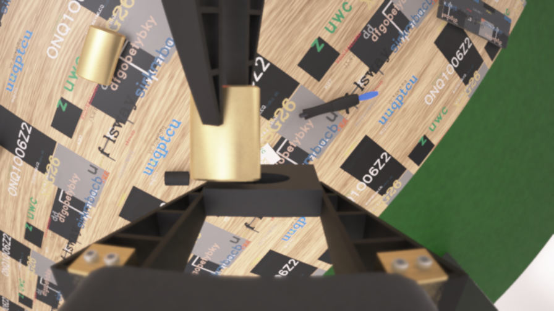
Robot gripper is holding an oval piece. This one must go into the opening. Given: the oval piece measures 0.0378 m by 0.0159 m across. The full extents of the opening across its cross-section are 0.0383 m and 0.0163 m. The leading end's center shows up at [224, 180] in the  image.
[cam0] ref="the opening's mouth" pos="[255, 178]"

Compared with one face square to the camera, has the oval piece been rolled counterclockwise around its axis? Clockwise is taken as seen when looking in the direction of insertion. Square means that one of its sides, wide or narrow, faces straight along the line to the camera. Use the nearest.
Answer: No

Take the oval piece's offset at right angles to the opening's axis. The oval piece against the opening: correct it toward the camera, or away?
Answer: away

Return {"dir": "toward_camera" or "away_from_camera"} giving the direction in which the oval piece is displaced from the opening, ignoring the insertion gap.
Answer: {"dir": "toward_camera"}

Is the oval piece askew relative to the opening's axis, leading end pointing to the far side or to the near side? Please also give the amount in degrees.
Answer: 17° to the near side

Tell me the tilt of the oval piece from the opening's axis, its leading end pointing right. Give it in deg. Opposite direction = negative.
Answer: -1

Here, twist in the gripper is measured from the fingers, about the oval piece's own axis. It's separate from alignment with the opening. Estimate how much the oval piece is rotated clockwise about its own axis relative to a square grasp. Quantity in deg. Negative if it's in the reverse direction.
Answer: -19

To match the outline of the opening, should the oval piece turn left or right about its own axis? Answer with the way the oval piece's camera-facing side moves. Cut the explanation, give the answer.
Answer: Right

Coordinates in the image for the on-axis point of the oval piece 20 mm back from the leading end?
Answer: [224, 141]

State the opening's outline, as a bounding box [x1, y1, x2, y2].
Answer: [220, 172, 289, 184]

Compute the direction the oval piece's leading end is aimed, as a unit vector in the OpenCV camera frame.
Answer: [0.01, 1.00, 0.02]

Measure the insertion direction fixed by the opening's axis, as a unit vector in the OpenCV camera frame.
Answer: [0.00, 0.95, 0.31]

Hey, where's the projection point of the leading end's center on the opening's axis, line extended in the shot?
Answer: [254, 172]

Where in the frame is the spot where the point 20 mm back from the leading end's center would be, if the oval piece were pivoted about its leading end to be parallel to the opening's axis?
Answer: [222, 142]

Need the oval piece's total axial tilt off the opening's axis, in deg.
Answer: 17

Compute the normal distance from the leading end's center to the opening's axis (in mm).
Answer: 18
